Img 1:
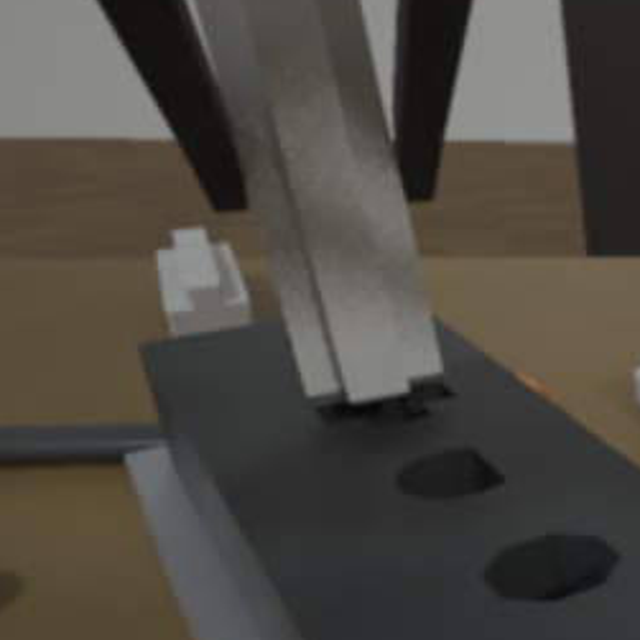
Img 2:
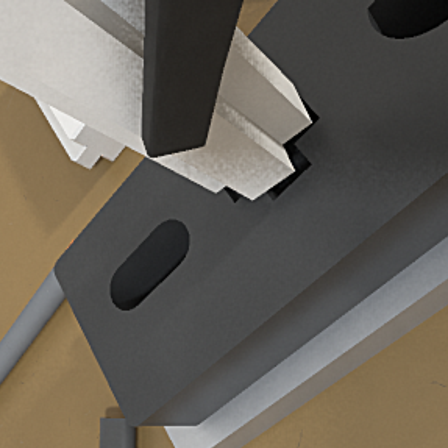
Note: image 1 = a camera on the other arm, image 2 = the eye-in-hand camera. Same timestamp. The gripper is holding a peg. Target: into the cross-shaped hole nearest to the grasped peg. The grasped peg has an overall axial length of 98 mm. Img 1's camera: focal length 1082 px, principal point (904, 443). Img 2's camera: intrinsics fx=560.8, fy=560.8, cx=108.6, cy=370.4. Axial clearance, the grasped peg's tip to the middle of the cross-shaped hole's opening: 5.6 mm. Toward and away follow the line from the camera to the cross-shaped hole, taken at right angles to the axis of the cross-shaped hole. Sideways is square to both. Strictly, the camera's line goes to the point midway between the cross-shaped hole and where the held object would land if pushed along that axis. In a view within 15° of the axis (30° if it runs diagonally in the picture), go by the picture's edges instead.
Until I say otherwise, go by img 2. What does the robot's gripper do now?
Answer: Tilt the peg's tail end 2° away from the camera, pivoting on its tip. Twist it 12° counterclockwise, as seen from its tail end. Shift the peg 1.1 mm away from the camera. Then slide it straight in.

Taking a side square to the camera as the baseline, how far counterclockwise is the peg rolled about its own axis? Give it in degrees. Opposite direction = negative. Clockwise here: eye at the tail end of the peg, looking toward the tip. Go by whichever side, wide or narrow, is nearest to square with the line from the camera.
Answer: -23
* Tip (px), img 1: (375, 379)
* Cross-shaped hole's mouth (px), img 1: (385, 402)
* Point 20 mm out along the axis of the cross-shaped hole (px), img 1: (369, 317)
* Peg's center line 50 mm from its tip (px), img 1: (317, 151)
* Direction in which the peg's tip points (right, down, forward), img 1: [0.02, 0.90, 0.44]
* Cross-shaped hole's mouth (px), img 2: (263, 147)
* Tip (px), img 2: (254, 142)
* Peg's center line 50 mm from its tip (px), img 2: (128, 49)
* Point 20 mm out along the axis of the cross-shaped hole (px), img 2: (223, 115)
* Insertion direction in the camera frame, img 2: [0.67, 0.07, 0.74]
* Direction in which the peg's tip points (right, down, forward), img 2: [0.66, 0.03, 0.75]
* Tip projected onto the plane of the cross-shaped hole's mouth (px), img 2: (265, 150)
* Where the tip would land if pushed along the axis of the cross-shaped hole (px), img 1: (380, 403)
